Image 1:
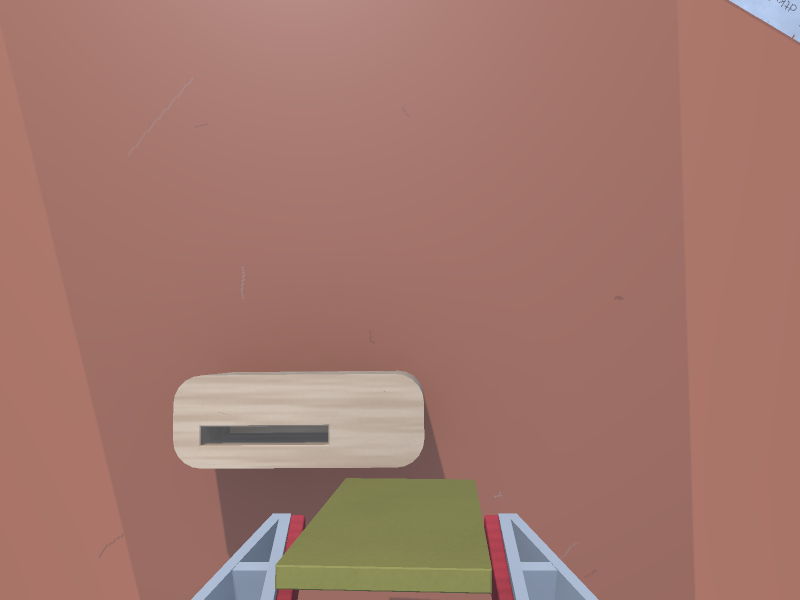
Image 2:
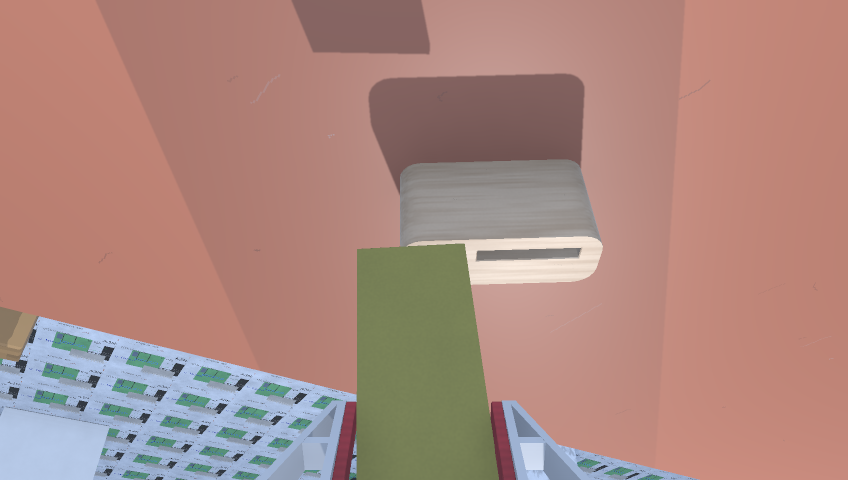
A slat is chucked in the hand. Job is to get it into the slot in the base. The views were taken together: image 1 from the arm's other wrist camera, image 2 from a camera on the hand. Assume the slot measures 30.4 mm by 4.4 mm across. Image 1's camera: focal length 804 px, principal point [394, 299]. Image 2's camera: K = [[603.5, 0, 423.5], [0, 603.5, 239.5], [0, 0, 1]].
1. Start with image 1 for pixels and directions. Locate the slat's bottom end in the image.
[410, 485]
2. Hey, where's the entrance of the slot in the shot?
[264, 435]
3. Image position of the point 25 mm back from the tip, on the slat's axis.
[403, 507]
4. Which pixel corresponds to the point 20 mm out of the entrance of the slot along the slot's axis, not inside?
[246, 445]
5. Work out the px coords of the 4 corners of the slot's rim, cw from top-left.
[200, 426], [328, 425], [328, 444], [200, 445]
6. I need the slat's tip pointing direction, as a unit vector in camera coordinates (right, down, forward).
[0.07, 0.06, 1.00]
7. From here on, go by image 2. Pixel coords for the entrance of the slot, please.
[528, 254]
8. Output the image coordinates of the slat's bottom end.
[411, 249]
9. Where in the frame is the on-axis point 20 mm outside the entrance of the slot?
[538, 311]
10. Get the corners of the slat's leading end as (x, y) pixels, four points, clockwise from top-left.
[357, 248], [464, 242], [463, 250], [358, 256]
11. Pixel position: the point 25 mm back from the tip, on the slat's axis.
[416, 327]
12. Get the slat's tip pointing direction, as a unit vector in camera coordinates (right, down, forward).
[-0.07, -0.76, 0.65]
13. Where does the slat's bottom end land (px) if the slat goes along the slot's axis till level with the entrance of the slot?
[410, 233]
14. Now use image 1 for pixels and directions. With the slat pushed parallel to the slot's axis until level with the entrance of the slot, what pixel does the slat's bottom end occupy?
[410, 481]
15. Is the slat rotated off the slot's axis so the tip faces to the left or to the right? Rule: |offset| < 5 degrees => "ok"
ok
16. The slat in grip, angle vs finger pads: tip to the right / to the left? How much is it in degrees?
4.0 degrees right
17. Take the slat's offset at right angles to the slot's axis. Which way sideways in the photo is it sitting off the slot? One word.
right
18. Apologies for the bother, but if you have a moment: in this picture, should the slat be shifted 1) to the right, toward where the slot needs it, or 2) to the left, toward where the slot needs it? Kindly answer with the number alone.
2
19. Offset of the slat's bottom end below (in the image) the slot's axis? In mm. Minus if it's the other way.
10.6
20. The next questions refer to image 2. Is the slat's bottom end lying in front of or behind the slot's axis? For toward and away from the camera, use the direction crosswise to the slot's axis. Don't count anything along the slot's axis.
in front
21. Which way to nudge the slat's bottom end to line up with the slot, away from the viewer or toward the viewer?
away
